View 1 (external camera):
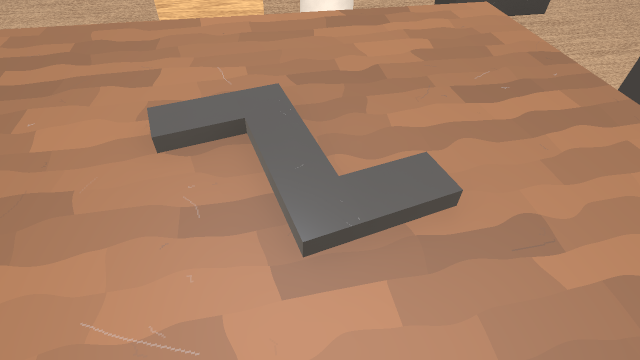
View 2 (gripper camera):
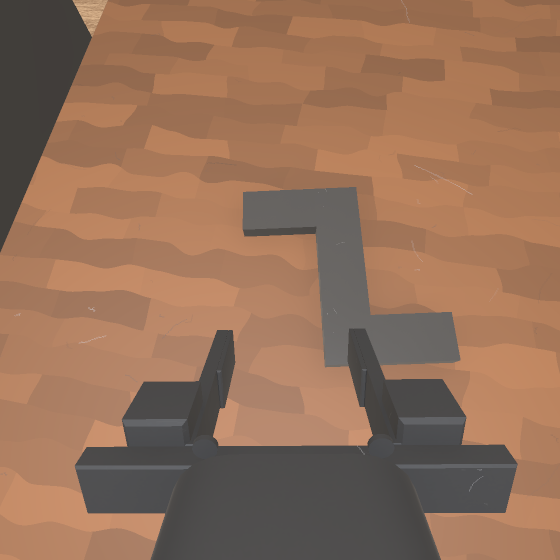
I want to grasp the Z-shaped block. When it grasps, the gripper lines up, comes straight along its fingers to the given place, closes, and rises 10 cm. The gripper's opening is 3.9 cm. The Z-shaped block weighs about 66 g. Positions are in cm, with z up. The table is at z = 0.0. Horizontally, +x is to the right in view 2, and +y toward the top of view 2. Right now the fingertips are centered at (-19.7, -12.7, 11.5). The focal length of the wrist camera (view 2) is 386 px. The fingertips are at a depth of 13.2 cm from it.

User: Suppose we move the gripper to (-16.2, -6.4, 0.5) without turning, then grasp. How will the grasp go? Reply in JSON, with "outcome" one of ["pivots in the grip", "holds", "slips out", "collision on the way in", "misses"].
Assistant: {"outcome": "holds"}

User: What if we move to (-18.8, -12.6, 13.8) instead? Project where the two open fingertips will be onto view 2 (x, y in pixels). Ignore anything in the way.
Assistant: (253, 329) and (390, 327)

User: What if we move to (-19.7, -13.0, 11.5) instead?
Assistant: (233, 356) and (348, 355)
